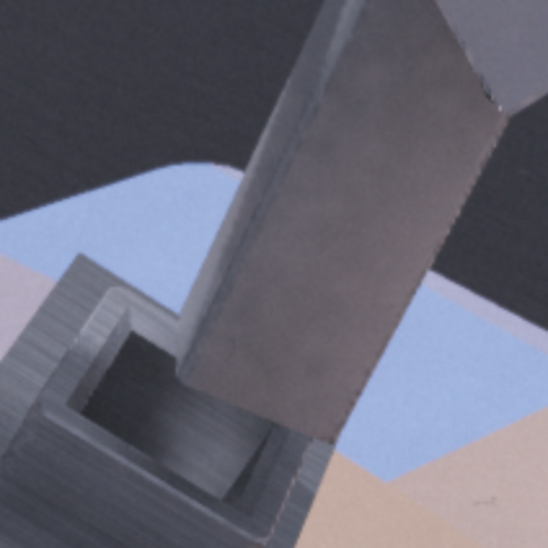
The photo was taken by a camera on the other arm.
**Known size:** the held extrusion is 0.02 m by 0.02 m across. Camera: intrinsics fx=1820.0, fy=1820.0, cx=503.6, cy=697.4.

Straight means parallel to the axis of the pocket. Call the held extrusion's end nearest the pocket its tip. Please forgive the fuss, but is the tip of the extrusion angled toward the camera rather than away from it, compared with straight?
Yes

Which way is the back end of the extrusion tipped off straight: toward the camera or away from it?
The back end is tipped away from the camera.

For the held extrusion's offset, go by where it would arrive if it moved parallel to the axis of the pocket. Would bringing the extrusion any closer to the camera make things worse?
No

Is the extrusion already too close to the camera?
No

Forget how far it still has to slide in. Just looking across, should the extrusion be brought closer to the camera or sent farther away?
closer

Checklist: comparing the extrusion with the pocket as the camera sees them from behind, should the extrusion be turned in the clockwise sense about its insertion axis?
Yes

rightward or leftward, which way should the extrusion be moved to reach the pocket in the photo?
leftward

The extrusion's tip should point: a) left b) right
a

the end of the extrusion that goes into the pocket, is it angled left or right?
right
